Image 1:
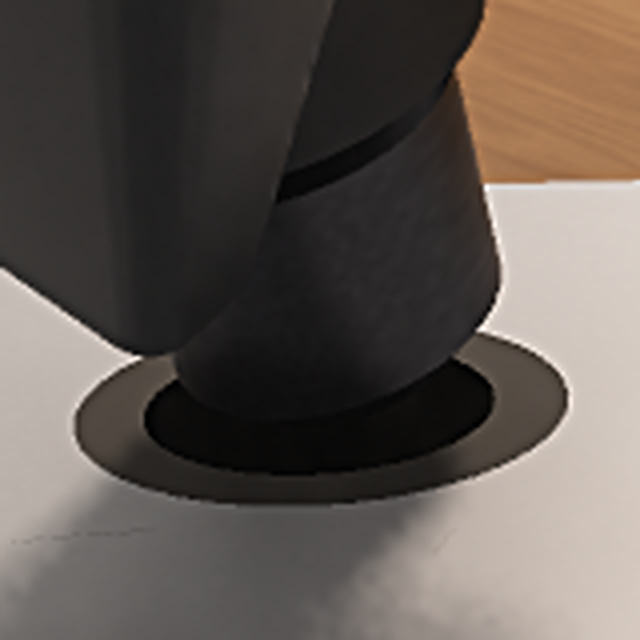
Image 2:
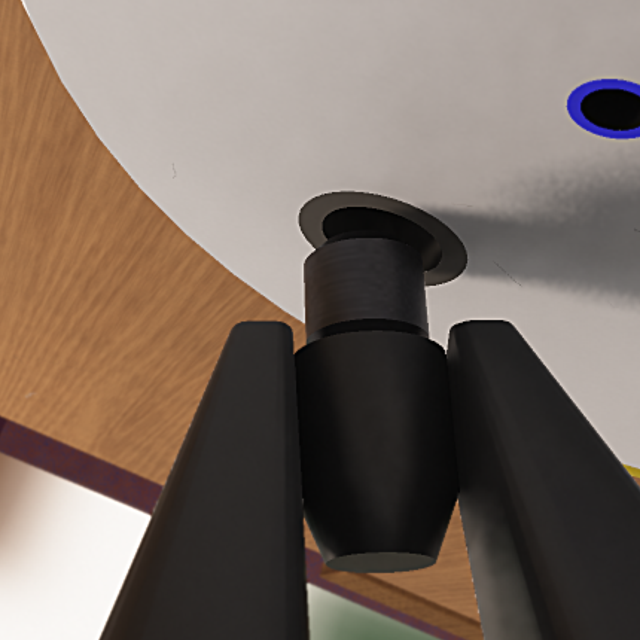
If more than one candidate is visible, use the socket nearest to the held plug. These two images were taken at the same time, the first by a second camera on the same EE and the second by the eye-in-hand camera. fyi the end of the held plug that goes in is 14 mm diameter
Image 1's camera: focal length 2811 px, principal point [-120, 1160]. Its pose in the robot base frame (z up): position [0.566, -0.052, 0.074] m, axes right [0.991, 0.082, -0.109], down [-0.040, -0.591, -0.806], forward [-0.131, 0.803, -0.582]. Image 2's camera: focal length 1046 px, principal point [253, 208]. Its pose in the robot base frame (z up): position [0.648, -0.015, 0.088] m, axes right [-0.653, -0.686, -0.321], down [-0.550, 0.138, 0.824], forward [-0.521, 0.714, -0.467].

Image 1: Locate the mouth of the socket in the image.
[317, 406]

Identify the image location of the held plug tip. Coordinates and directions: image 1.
[346, 352]

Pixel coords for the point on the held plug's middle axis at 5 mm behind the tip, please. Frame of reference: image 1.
[318, 253]

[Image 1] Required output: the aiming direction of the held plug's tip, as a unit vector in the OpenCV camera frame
[0.35, 0.62, 0.70]

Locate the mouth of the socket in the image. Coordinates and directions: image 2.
[381, 241]

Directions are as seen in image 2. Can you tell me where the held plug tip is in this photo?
[361, 249]

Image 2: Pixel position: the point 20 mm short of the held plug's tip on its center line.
[371, 411]

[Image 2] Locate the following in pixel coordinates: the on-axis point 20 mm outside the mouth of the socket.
[333, 393]

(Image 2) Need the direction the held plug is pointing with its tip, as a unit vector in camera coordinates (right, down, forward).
[0.00, -0.87, 0.49]

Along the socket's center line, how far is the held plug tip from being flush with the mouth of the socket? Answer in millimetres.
1.7 mm

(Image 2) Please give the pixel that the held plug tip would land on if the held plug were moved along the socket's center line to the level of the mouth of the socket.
[365, 237]

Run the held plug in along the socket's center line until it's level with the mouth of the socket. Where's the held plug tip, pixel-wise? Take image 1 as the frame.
[346, 392]

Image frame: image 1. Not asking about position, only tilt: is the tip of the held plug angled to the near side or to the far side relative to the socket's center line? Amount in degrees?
14° to the far side

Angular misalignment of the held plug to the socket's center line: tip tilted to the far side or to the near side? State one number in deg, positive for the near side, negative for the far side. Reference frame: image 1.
-14

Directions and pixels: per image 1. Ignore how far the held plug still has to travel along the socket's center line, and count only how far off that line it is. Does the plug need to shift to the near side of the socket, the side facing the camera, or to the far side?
near

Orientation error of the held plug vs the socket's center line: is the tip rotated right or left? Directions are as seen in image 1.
right

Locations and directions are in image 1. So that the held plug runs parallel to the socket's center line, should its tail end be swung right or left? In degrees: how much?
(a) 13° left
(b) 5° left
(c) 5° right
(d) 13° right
d
